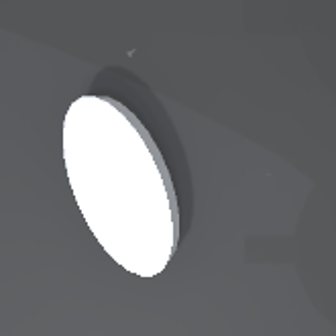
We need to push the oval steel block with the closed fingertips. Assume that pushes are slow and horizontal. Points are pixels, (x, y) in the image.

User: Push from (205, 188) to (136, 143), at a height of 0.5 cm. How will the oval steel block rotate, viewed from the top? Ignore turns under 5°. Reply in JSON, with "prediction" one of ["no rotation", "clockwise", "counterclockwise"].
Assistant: {"prediction": "counterclockwise"}
